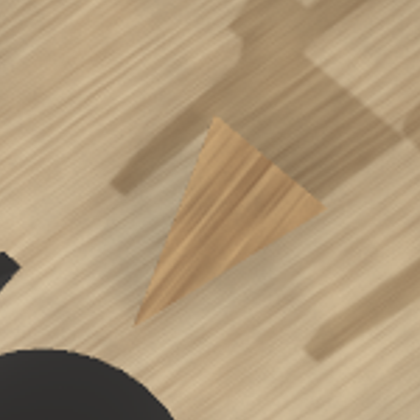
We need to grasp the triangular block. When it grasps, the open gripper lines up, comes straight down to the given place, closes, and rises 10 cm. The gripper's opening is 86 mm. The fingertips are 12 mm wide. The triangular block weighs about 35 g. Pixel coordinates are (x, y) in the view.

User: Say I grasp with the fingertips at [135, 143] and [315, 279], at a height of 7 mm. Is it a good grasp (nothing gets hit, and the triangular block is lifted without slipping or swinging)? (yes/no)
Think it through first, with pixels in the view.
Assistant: Way in: clear.
The fingers overlap it by 23 mm from their tips.
Width at the pads: 38 mm
Once gripped, the pads press on it about 20° from head-on.
Weight: about 35 g
Center of mass: [222, 215], 2 mm horizontally from the middle of where it's gripped
The pads can hold that.
Answer: yes
